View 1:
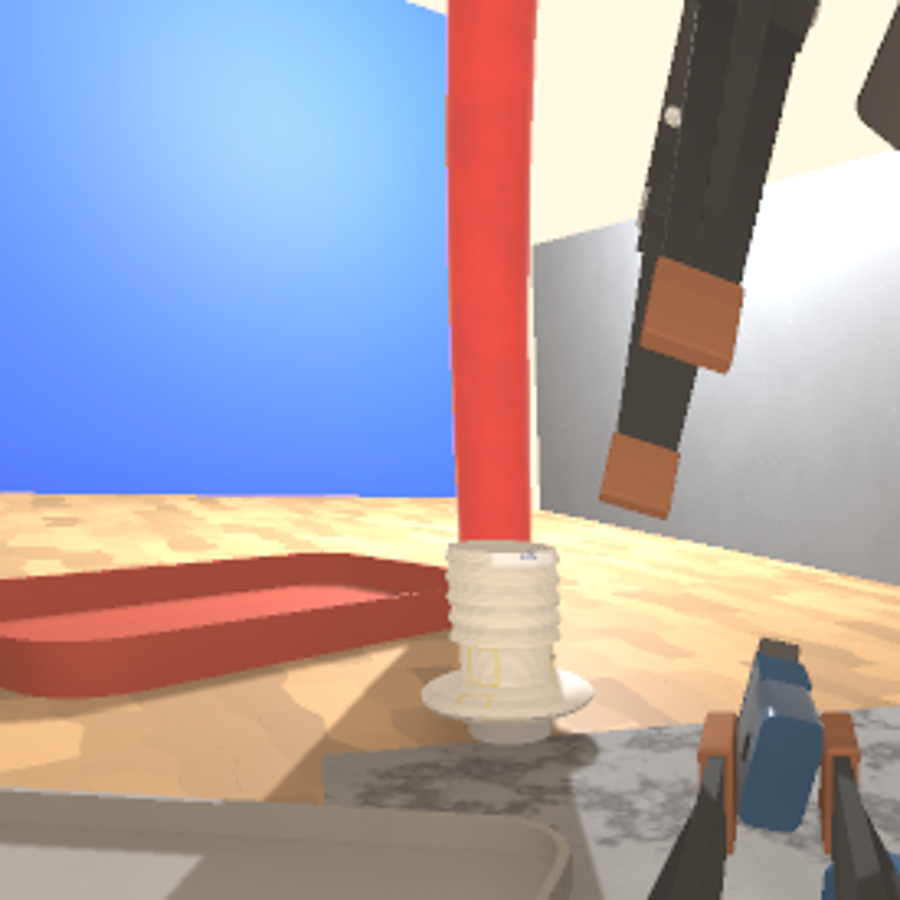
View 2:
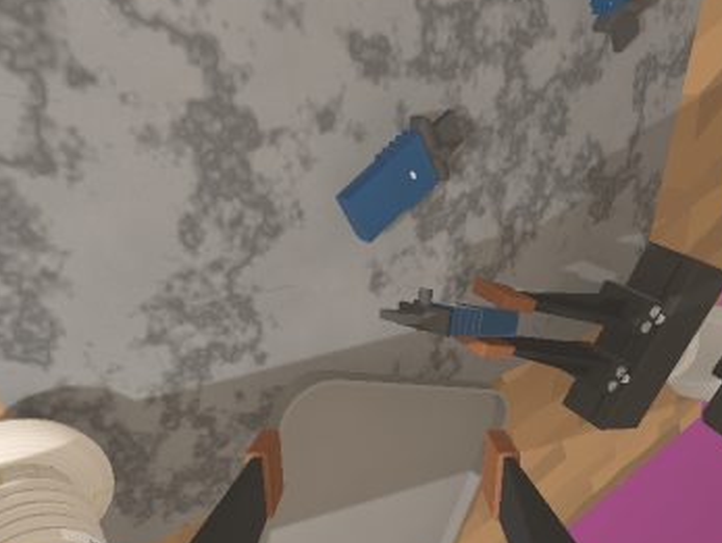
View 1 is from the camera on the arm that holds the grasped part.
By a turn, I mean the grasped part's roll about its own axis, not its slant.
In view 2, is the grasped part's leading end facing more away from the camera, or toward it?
Toward
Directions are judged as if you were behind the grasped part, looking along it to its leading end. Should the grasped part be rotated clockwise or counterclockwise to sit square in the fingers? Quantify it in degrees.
Counterclockwise, 14.6 deg
